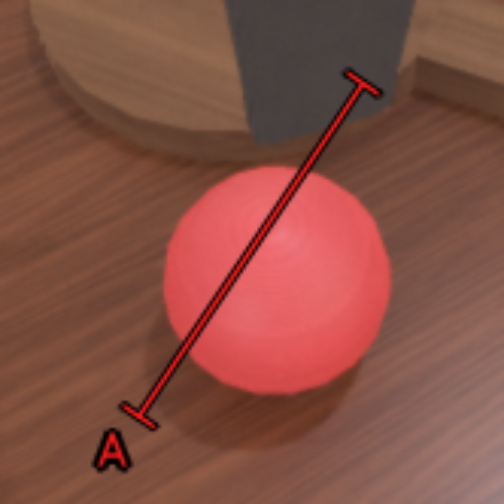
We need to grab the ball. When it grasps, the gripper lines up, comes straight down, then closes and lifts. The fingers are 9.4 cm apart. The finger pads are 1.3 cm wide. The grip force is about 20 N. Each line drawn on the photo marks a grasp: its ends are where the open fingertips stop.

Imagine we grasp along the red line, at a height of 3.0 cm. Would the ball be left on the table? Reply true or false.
false
